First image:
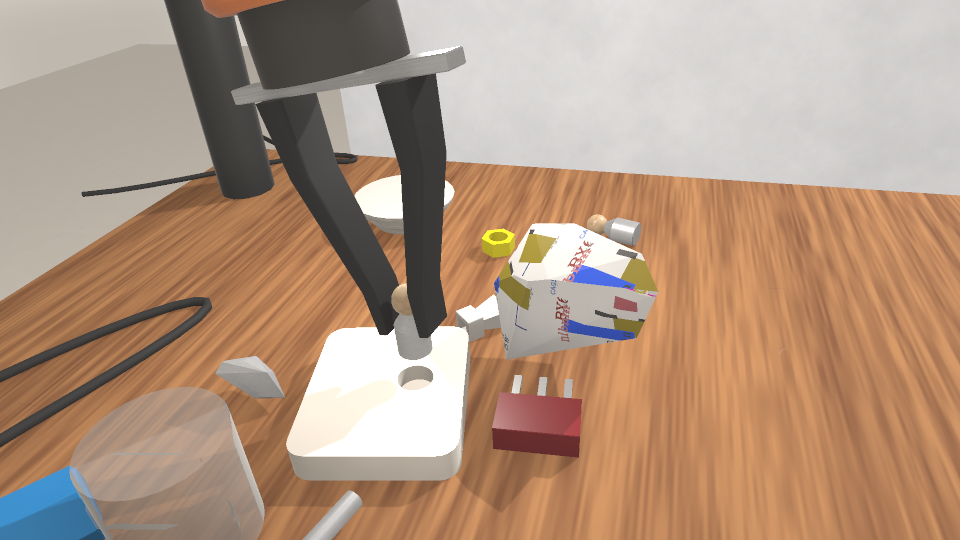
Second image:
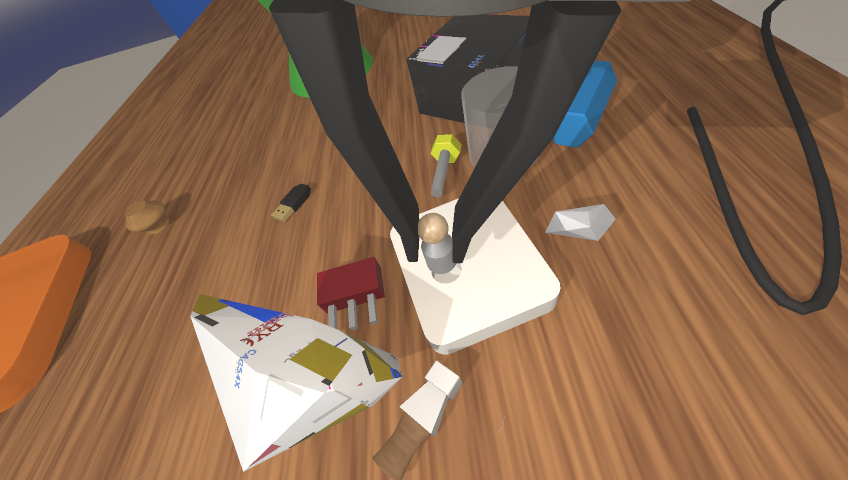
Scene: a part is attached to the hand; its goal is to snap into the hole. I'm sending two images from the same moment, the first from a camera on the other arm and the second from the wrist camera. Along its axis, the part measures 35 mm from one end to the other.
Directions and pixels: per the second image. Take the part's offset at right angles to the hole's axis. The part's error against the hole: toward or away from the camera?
Toward
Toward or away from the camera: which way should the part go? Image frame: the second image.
Away from the camera
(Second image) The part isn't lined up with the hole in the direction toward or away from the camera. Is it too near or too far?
Too near
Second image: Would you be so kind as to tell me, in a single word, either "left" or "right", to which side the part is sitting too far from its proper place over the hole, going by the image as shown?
left
